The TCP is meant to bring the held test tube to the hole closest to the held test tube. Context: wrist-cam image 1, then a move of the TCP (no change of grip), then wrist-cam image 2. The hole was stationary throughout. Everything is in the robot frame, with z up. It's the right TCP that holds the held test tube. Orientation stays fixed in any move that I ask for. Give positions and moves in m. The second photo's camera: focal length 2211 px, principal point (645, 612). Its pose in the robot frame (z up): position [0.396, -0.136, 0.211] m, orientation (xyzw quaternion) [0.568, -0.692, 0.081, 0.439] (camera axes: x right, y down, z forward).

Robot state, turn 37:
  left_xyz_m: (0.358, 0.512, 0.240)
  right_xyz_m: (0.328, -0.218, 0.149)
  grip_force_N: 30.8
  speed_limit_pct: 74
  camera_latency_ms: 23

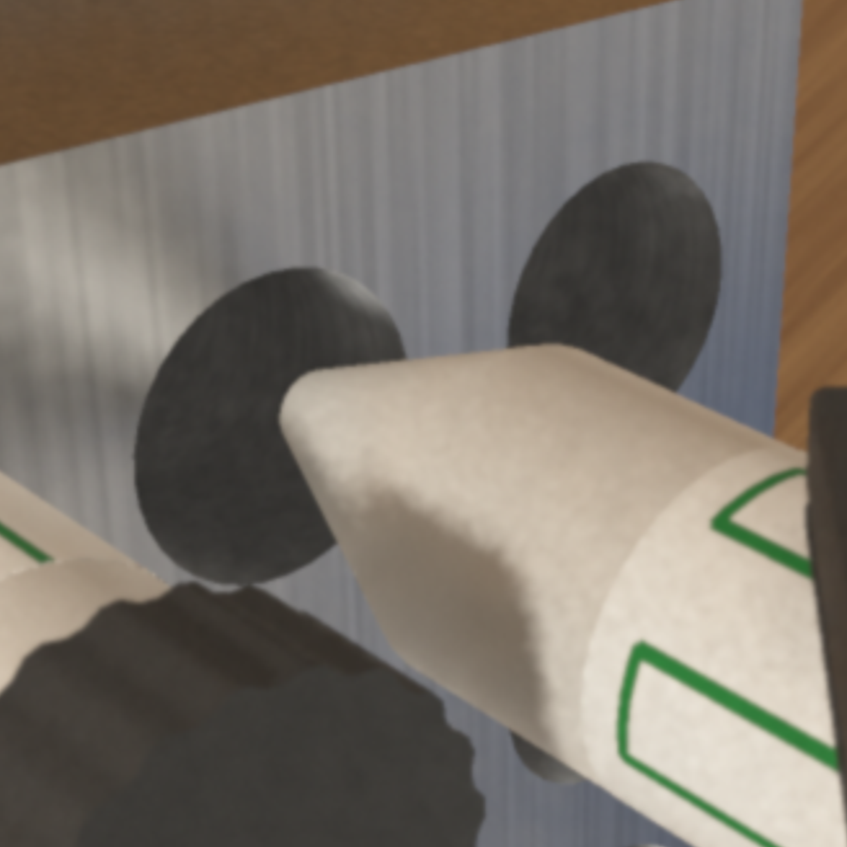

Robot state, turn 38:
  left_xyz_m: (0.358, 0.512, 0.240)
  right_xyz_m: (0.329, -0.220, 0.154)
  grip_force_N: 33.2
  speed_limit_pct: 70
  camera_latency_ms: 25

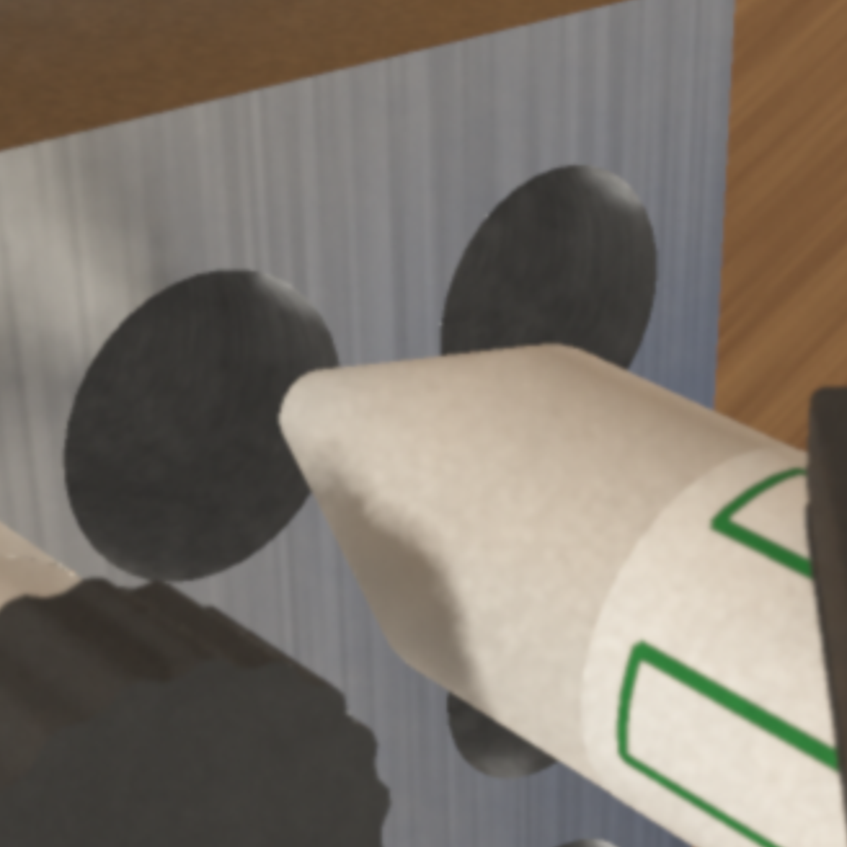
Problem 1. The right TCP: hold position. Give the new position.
(0.329, -0.220, 0.154)
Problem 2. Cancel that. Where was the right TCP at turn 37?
(0.328, -0.218, 0.149)
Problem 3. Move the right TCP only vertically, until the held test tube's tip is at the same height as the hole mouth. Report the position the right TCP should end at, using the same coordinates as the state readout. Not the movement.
(0.329, -0.220, 0.145)
